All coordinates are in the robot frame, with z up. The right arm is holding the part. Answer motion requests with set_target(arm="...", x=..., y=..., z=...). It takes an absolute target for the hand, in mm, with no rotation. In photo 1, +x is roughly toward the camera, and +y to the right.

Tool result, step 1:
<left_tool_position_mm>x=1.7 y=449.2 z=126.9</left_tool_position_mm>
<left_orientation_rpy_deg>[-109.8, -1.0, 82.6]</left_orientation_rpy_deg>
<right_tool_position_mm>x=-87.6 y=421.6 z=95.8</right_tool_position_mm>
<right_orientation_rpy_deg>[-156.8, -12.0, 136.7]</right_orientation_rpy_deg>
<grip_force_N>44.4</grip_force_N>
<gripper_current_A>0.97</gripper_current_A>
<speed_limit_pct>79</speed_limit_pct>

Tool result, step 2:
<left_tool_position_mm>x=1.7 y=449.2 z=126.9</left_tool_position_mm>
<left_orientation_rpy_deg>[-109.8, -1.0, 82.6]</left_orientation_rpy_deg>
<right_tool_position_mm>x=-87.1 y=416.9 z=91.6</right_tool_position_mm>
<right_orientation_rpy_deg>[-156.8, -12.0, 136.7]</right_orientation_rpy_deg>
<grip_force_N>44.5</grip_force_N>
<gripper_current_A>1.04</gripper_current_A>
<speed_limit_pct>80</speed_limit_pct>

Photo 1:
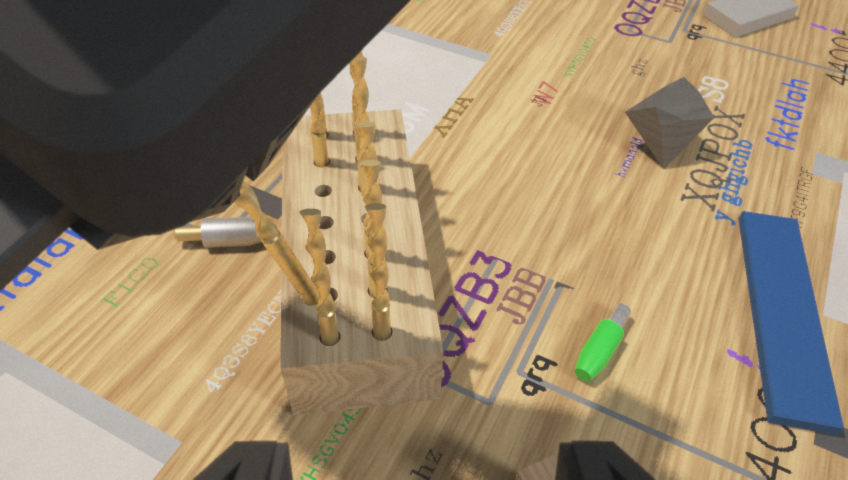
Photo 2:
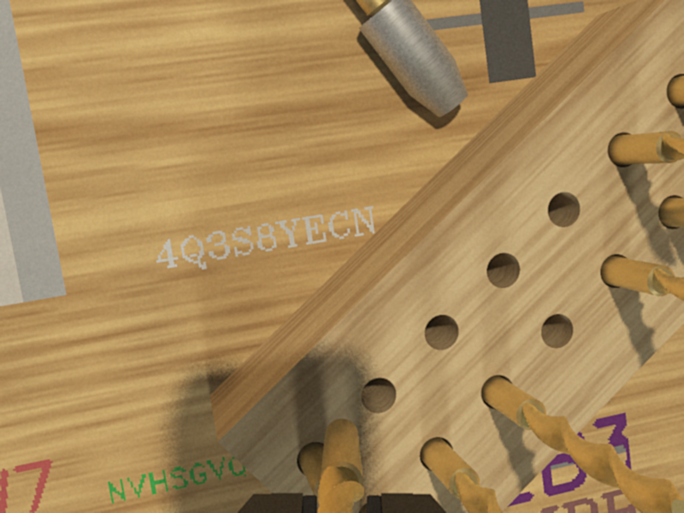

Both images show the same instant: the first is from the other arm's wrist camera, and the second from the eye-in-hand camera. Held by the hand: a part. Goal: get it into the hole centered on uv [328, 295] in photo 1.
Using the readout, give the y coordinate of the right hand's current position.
416.9 mm
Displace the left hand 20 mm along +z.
set_target(arm="left", x=1.7, y=449.2, z=146.9)
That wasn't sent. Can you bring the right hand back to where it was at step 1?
set_target(arm="right", x=-87.6, y=421.6, z=95.8)
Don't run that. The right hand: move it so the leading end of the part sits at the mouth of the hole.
set_target(arm="right", x=-95.4, y=420.6, z=81.7)
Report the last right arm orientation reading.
[-156.8, -12.0, 136.7]
